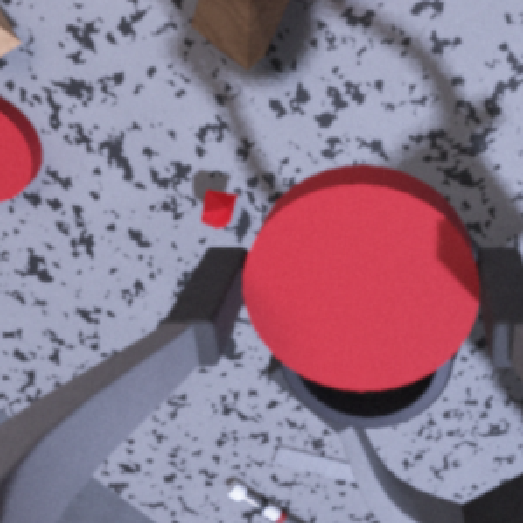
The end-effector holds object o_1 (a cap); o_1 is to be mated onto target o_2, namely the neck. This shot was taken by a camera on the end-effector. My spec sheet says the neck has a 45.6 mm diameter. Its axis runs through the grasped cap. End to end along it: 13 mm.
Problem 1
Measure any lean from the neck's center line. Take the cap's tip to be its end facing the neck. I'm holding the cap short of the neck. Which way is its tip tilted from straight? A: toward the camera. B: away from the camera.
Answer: A
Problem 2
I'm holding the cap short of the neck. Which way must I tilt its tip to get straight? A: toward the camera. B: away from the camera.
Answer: B
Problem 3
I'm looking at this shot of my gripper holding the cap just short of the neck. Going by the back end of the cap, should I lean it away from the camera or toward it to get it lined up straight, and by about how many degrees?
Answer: Toward the camera, 4°
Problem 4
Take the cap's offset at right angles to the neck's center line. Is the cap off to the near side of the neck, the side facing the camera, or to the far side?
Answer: near
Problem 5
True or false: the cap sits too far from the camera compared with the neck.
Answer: False
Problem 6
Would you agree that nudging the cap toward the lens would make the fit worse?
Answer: Yes
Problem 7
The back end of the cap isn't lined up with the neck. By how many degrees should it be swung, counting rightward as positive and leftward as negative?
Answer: -3°
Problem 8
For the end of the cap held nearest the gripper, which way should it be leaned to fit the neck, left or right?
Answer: left
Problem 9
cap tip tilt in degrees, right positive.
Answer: -3
